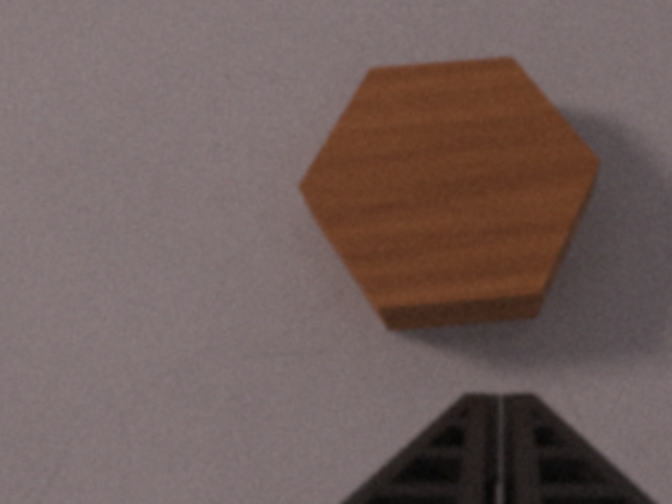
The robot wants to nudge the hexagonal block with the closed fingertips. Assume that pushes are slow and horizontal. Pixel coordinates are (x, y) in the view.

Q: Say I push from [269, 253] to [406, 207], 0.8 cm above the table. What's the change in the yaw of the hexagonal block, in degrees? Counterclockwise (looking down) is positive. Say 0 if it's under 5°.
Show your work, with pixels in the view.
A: In the view, it goes mostly right.
The center of mass is at [451, 190]. Projected to the push's height, it's at [452, 195].
The push's line passes through the center of mass.
Pushing right, through the center of mass, slides it with almost no turn.
Answer: 0
